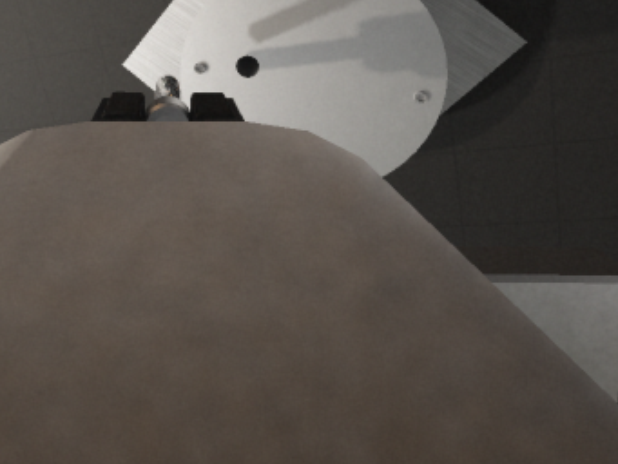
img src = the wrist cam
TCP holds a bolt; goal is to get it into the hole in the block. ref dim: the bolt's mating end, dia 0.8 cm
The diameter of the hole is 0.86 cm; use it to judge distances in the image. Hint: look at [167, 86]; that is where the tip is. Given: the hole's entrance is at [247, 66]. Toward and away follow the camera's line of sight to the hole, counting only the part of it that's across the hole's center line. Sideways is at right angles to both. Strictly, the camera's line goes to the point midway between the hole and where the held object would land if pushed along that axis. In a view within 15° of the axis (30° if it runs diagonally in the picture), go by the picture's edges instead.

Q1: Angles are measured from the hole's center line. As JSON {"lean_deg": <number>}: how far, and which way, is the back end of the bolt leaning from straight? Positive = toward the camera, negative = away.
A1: {"lean_deg": 13}
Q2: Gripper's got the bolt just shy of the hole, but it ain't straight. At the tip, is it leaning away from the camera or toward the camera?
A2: Away
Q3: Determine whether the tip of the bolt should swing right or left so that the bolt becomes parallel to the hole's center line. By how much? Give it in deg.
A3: right, 9°
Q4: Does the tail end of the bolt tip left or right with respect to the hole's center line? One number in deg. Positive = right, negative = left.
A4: 9
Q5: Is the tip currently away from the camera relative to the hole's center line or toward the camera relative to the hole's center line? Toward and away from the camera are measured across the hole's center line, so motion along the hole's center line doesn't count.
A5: away
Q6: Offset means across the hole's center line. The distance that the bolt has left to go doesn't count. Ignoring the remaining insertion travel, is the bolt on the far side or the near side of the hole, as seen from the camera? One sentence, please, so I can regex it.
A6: It is on the far side.
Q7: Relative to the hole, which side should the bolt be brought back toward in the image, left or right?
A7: Right
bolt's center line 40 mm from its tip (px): [167, 120]
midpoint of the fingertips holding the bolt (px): [167, 123]
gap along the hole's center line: 24 mm
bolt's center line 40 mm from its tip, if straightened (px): [132, 140]
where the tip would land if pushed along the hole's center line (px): [182, 63]
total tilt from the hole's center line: 16°
